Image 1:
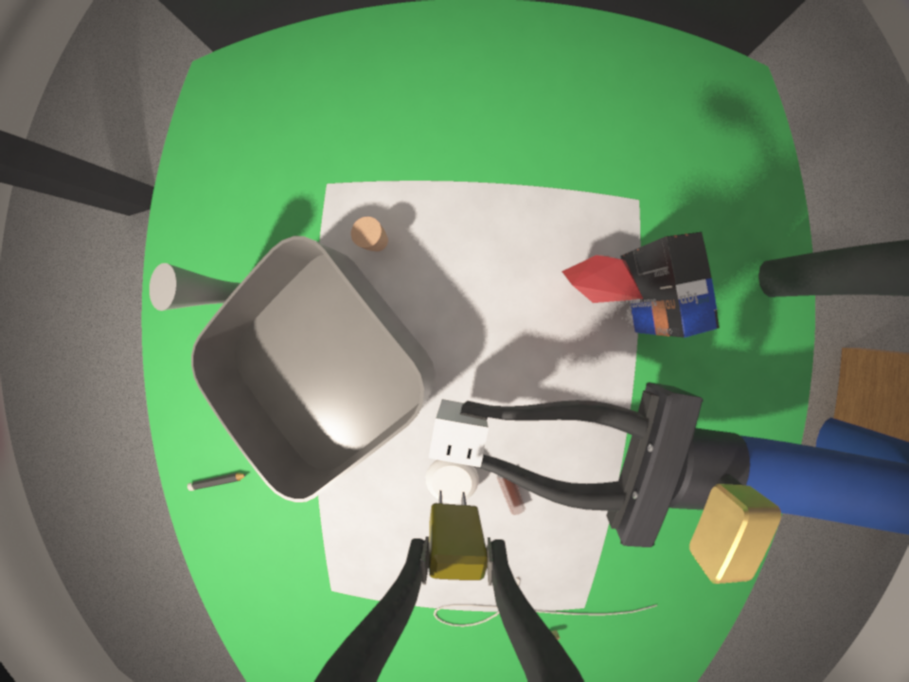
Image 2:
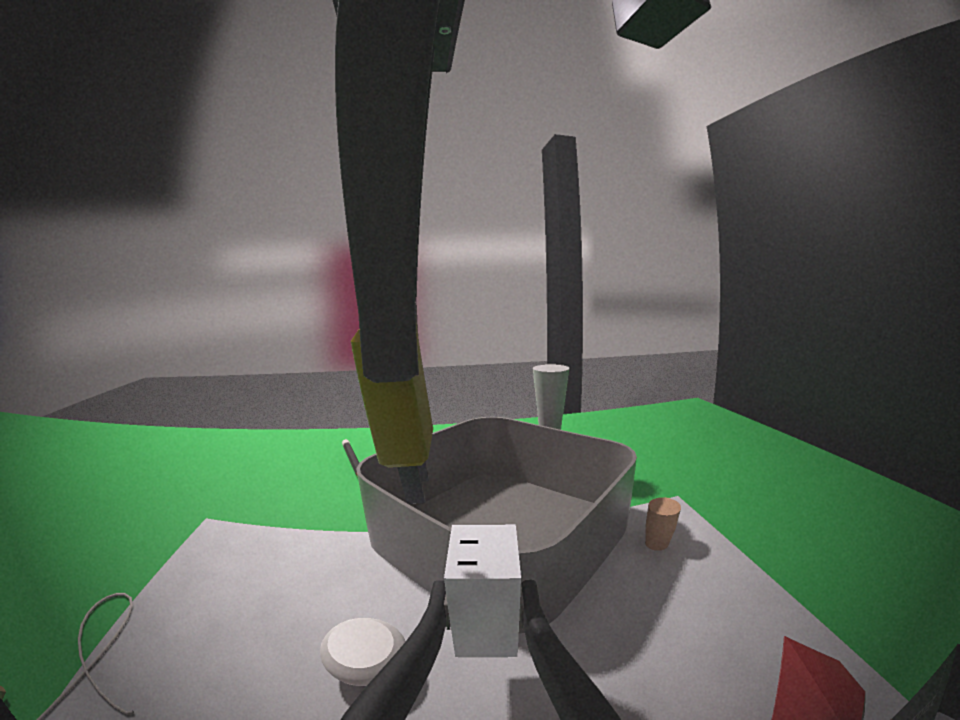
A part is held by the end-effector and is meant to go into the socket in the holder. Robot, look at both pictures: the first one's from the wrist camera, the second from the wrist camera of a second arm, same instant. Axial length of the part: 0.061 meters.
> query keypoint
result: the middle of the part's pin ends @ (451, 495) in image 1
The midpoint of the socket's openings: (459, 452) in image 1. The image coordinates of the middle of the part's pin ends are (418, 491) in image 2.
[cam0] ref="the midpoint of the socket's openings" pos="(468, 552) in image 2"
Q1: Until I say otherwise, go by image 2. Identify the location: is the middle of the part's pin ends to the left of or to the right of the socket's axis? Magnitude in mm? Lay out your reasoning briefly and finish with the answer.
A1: Tip at (418, 491), socket at (468, 552)
Gap along the axis ≈ 27.3 mm
Pushed straight in, it lands at (426, 550)
Its miss has a component of 41.7 px to the left
Scale that way ≈ 2.63 px/mm
Offset = 41.7 / 2.63 = 15.9 mm
Answer: left, 15.9 mm
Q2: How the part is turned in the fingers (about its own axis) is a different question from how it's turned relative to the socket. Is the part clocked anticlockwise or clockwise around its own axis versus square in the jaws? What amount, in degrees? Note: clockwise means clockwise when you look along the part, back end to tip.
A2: clockwise, 8 deg
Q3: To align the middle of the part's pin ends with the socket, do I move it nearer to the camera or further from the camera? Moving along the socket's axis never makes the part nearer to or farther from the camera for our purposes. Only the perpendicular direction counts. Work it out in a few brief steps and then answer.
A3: Image 2: tip at (418, 491), socket at (468, 552)
Image 1: tip at (451, 495), socket at (459, 452)
Let g be the gap along the axis, d the offset away from image 2's camera, and s the offset to the right in image 2
s ≈ -15.8 mm
In image 2 it looks 22.1 mm out along the axis: 0.76 g + 0.65 d + 0.05 s = 22.1
In image 1 it looks -2.6 mm across the axis (right is positive): -1.0 d - 0.04 s = -2.6
Solving: g = 27.4 mm, d = 3.2 mm
Answer: nearer
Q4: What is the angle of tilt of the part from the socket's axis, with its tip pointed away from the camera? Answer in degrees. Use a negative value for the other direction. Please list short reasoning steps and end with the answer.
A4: If it were straight, the part would be seen about 59° from end-on
It's seen about 54° from end-on
Its back end leans 59 - 54 = 5° nearer to the camera, so its tip points further from the camera
Answer: 5
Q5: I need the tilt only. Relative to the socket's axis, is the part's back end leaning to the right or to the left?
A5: left
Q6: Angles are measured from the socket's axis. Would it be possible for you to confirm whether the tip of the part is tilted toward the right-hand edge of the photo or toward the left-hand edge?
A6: It is tilted toward the right-hand edge.
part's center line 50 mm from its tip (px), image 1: (457, 555)
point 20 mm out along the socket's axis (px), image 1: (458, 464)
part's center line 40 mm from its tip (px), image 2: (395, 386)
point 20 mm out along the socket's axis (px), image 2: (465, 510)
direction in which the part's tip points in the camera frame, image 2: [0.10, 0.96, 0.28]
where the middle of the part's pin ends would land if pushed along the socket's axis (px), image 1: (453, 474)
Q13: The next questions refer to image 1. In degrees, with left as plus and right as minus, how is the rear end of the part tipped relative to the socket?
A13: -6°
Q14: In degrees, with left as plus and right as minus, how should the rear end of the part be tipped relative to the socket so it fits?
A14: +6°
